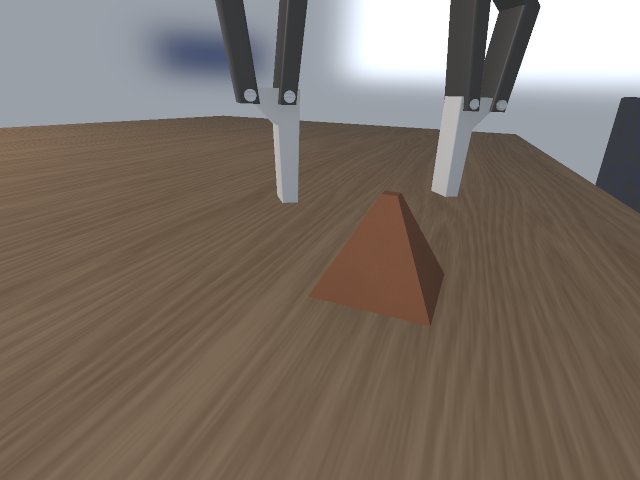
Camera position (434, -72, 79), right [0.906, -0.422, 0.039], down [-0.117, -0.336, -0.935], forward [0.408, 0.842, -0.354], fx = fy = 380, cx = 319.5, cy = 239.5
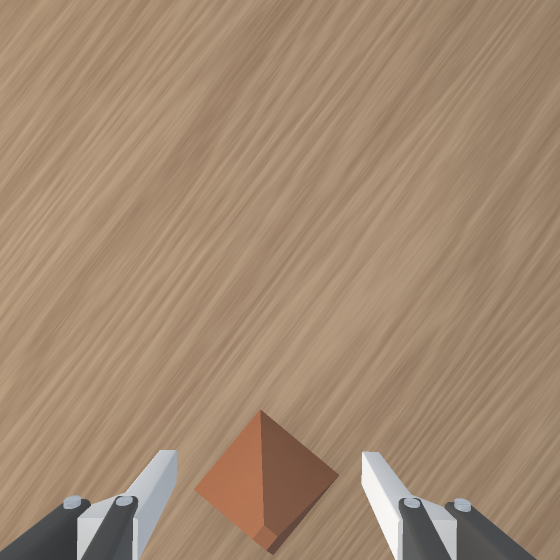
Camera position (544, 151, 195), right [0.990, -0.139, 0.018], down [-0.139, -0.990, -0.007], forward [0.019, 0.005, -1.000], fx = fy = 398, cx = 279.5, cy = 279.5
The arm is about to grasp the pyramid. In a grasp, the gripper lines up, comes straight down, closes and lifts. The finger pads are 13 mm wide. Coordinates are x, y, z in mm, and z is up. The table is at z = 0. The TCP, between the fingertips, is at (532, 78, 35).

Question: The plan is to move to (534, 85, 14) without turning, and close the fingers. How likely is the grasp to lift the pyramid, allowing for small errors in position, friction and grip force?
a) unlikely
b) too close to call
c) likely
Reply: a
